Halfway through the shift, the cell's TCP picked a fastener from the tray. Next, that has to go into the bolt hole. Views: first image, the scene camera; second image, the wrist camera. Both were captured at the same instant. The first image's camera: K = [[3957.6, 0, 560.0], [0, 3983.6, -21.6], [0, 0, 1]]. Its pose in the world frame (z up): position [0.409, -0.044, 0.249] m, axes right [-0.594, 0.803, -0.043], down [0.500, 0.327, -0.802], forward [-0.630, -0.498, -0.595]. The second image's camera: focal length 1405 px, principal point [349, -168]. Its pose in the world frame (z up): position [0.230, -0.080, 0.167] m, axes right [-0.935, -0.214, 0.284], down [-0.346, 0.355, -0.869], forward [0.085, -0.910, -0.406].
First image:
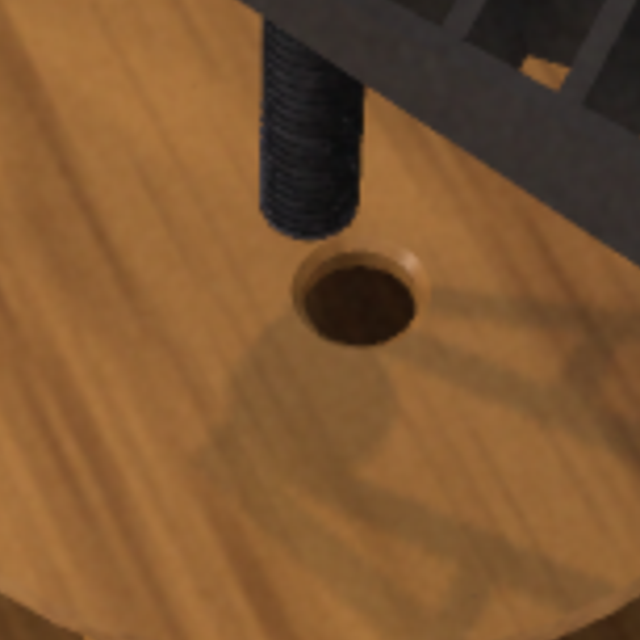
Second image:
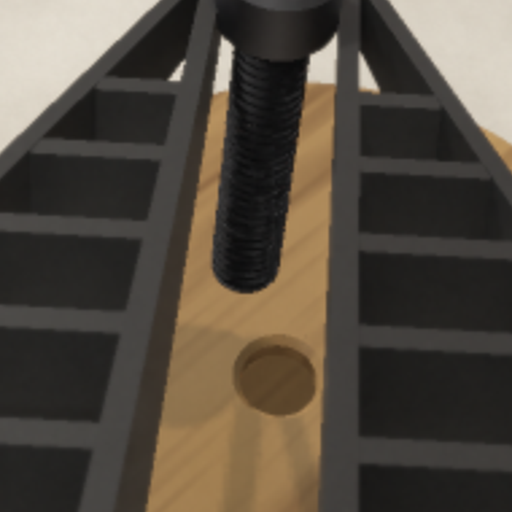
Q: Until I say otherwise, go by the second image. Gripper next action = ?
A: Shift the fastener 6 mm right and 2 mm closer to the camera. Then push it straight in.
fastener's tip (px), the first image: [309, 202]
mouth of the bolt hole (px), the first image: [361, 291]
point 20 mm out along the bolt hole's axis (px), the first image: [369, 138]
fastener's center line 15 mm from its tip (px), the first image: [313, 79]
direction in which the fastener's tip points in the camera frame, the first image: [-0.07, 0.65, 0.76]
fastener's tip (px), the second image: [245, 266]
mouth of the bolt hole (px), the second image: [279, 375]
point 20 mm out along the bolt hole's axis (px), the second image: [295, 273]
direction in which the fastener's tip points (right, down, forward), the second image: [-0.12, 0.80, 0.59]
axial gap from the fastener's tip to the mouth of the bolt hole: 17 mm
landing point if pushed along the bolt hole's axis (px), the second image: [234, 353]
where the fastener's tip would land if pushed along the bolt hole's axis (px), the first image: [304, 332]
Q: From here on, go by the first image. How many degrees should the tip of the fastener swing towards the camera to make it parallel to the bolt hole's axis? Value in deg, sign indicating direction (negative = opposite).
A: 0
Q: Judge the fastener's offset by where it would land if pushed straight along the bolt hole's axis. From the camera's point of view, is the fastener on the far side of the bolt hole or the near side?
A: The near side
